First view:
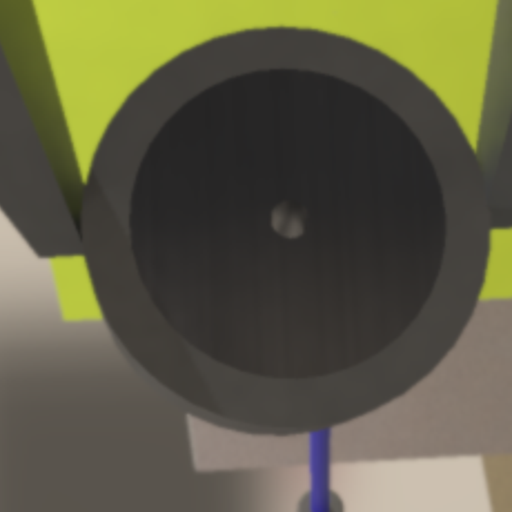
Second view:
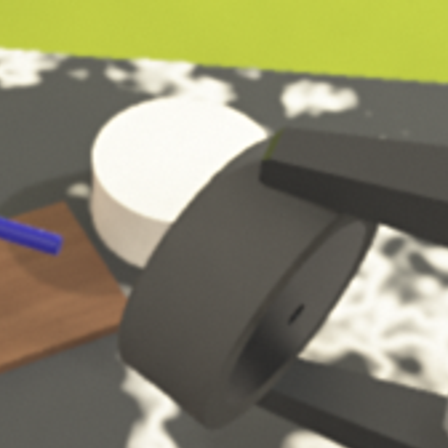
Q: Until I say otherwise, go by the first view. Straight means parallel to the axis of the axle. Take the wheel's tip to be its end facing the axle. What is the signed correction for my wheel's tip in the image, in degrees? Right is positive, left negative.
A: 6°
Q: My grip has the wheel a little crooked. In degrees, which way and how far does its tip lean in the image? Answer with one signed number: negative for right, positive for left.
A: 6°
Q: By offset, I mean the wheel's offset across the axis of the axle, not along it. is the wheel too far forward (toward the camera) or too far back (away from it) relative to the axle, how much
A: too far back, 3 mm
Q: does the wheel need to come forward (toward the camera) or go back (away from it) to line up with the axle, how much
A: forward, 3 mm
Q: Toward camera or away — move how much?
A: 3 mm toward the camera.
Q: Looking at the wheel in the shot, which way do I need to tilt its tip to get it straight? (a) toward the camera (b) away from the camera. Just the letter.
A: a
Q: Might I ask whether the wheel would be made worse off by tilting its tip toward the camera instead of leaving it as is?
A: No
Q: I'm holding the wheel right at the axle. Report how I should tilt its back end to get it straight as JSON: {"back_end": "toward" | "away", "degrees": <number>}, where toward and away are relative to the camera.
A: {"back_end": "away", "degrees": 19}
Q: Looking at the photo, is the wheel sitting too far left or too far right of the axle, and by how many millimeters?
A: Too far left, 5 mm
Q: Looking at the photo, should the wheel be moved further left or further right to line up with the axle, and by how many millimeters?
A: Further right, 5 mm
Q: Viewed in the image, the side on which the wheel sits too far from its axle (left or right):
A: Left
